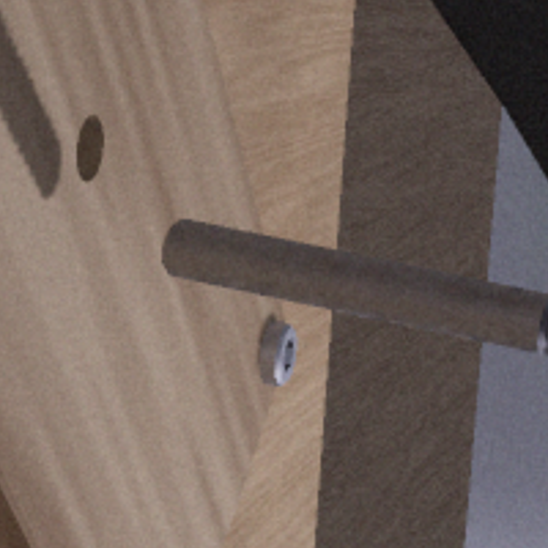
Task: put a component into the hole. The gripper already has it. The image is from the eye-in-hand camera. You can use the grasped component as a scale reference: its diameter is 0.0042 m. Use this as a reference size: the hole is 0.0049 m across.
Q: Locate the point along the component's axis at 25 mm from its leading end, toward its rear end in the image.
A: [506, 315]
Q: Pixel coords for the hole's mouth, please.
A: [90, 148]
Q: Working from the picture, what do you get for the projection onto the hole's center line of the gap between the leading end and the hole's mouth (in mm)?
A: 7.3 mm
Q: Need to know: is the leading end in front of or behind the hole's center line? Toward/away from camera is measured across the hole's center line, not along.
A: In front
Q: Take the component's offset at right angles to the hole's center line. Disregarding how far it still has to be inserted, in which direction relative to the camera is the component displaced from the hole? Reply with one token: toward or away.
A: toward
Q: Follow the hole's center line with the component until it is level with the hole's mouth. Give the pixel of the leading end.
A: [71, 235]
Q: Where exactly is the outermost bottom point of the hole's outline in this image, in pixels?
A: [86, 182]
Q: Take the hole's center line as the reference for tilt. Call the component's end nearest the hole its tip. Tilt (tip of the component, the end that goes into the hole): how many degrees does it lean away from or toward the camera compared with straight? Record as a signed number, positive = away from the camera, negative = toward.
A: 8°
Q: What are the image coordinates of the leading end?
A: [173, 246]
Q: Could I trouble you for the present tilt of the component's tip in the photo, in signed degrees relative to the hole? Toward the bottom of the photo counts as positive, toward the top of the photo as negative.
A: -5°
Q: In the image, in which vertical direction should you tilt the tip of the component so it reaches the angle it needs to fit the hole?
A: Down
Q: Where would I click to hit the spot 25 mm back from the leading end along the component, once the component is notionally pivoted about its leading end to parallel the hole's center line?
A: [523, 284]
